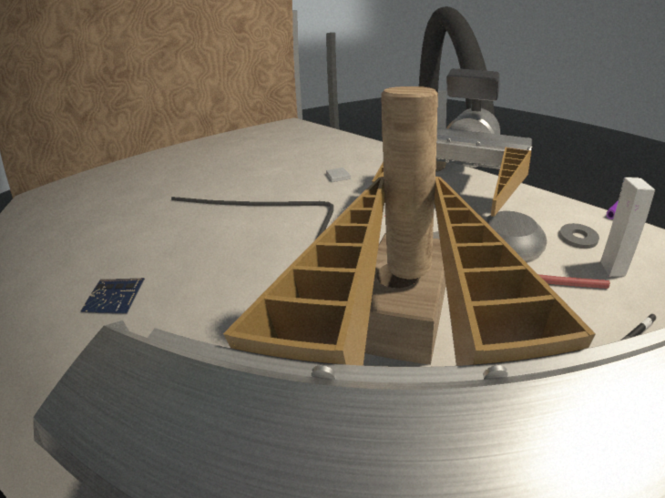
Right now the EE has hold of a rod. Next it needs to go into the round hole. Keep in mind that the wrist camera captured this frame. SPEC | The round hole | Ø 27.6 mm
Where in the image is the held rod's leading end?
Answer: (409, 265)
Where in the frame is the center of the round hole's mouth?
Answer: (397, 272)
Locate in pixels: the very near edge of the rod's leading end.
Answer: (410, 278)
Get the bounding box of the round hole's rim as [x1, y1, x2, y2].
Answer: [376, 259, 418, 285]
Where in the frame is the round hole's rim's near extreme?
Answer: (397, 285)
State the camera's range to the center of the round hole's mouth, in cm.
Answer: 21.2 cm
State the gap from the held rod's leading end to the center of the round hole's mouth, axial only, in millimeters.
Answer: 9.4 mm
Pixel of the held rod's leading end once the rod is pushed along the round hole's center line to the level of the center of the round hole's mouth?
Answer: (409, 277)
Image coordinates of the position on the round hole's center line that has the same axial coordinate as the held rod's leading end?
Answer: (397, 260)
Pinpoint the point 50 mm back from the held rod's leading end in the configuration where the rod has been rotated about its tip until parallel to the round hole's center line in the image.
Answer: (409, 193)
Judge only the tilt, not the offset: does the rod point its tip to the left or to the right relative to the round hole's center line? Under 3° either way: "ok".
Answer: ok
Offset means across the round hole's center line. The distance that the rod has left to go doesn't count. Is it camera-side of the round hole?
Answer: Yes.
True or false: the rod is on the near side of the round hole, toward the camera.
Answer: True
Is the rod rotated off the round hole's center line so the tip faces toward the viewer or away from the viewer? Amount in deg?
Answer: Away, 2°
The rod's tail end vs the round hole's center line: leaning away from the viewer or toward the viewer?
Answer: Toward
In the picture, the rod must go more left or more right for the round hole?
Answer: More left
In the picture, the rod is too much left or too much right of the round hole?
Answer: Too much right
